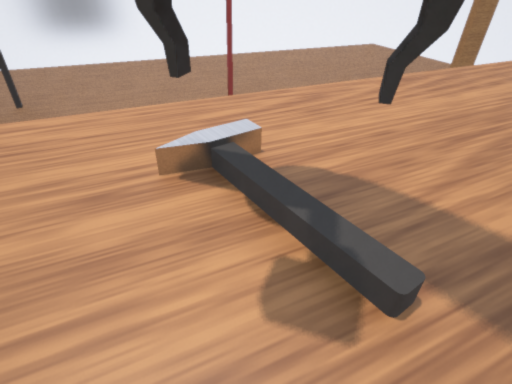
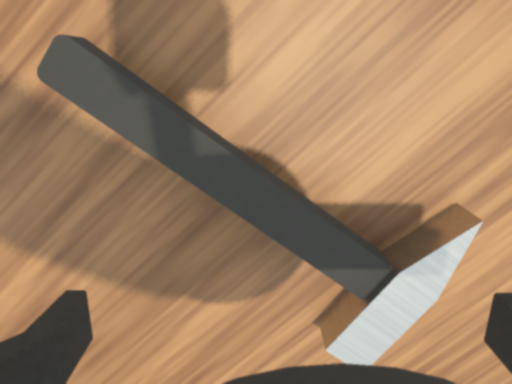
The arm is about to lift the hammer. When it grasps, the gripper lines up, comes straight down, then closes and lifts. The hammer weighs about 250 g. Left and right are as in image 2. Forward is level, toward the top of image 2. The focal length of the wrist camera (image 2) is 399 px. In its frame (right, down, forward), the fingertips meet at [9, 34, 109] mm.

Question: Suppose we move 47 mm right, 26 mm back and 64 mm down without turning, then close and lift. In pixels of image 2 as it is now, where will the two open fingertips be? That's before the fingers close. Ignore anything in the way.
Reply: [259, 278] and [503, 279]

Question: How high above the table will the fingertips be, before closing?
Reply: 6 mm

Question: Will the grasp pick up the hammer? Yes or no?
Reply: Yes

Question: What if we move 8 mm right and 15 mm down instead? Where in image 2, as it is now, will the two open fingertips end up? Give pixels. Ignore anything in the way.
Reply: [134, 286] and [486, 288]

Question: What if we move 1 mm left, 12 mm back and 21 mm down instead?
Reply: [117, 308] and [445, 309]

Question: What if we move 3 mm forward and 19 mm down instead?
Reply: [112, 271] and [456, 273]

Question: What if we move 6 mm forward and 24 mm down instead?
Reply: [116, 255] and [451, 257]

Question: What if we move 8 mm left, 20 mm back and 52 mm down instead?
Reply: [127, 279] and [390, 281]
